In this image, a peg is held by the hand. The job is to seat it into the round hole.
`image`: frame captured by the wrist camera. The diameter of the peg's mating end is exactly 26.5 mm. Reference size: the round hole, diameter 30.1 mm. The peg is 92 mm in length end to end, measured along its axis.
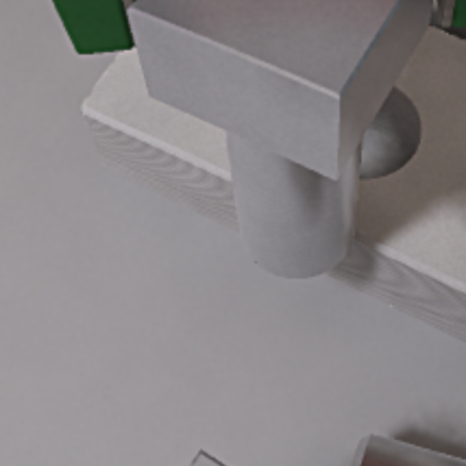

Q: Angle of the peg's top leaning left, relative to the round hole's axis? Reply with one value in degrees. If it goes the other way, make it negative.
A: 0
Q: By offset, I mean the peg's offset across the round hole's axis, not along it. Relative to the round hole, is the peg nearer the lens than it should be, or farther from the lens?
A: Nearer
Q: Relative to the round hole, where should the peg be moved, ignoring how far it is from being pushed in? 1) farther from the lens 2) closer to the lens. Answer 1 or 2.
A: 1
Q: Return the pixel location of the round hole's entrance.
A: [361, 126]
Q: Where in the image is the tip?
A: [297, 229]
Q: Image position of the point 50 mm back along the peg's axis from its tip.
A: [293, 113]
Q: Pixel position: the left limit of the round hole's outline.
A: [301, 124]
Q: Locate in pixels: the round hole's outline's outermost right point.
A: [421, 129]
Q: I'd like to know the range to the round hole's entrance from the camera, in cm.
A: 24.9 cm
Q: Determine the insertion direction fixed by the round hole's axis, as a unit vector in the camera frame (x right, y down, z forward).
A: [0.00, 0.35, 0.94]
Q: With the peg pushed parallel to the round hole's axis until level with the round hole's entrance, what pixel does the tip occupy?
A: [297, 237]
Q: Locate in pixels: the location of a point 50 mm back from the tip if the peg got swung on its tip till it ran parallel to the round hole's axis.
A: [293, 113]
